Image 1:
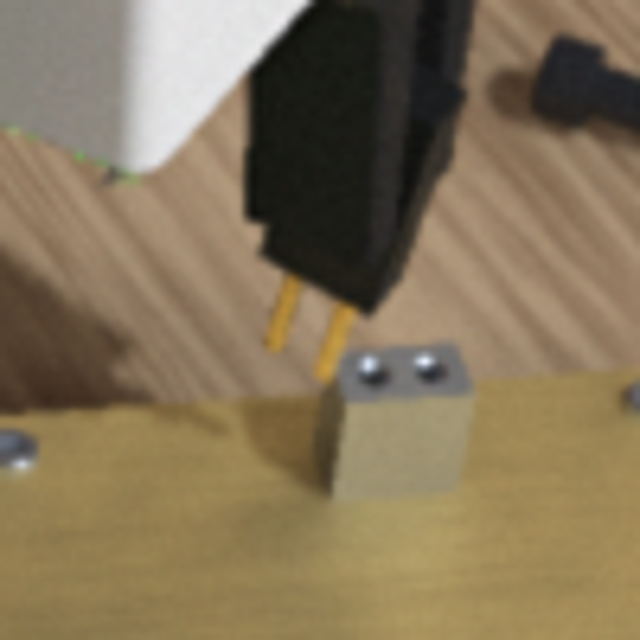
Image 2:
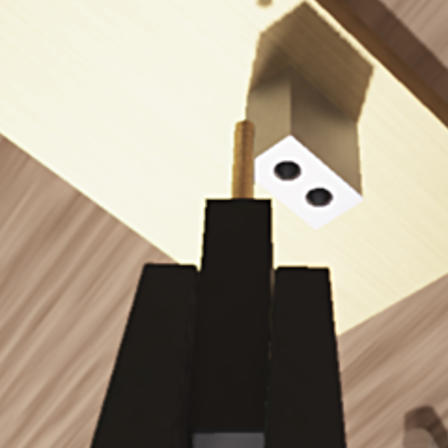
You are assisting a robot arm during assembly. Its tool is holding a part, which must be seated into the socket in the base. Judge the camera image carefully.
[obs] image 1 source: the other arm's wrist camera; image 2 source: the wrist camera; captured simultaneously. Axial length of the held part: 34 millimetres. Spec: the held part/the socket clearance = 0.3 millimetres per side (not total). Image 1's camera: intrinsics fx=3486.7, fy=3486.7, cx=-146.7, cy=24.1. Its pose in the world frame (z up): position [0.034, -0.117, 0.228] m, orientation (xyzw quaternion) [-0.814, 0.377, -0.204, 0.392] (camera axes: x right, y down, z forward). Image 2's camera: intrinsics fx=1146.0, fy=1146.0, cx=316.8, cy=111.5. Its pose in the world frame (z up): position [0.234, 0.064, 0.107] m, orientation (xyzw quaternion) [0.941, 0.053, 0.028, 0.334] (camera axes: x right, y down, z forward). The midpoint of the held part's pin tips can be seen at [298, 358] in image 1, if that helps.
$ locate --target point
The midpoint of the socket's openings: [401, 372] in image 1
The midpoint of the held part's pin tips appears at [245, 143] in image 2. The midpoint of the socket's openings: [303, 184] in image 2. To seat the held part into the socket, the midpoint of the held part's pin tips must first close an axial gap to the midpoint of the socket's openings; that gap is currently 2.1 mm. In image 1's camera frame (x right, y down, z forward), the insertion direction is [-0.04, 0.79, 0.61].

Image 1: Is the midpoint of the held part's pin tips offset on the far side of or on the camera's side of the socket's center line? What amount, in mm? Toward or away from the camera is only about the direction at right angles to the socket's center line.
Camera's side, 2.9 mm
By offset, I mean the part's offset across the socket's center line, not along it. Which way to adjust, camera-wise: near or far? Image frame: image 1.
Far.
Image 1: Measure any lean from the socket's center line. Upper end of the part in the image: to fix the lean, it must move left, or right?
left
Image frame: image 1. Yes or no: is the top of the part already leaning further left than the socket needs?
no
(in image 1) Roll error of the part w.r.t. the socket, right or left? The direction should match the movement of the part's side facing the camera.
Left
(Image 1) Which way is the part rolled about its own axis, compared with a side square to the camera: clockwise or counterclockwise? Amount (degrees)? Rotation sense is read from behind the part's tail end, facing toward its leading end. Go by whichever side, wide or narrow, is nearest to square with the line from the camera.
Unclear from this view: probably between 25 degrees clockwise and 3 degrees counterclockwise. I'd look again from closer, or from another side.
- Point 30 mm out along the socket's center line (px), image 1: [449, 108]
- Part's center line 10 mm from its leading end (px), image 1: [325, 280]
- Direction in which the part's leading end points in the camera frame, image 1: [-0.14, 0.74, 0.66]
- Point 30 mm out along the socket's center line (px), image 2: [306, 424]
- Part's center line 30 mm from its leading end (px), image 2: [232, 417]
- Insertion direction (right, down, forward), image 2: [-0.02, -0.63, 0.78]
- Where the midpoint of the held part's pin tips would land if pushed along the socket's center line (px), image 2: [245, 130]
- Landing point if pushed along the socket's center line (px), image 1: [296, 376]
